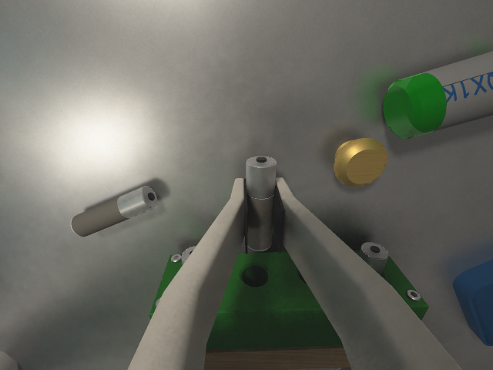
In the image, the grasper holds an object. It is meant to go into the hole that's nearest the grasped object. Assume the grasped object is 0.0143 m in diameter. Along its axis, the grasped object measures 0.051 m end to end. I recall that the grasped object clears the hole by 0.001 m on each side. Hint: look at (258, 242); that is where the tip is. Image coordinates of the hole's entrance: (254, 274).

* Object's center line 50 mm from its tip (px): (261, 160)
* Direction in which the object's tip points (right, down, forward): [0.00, 0.89, 0.46]
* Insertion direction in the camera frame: [0.00, 0.89, 0.46]
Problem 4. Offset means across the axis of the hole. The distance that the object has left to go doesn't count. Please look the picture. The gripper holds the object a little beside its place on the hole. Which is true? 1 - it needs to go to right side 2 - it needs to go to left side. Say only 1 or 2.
2
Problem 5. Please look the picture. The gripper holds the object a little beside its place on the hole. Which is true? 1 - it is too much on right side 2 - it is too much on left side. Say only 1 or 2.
1
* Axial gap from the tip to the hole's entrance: 22.4 mm
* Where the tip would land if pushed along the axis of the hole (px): (257, 270)
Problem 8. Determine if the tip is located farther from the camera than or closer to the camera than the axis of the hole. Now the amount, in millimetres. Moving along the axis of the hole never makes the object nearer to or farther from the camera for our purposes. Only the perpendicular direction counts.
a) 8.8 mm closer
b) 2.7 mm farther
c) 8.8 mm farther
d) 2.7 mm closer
b
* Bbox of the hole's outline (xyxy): [241, 264, 268, 285]
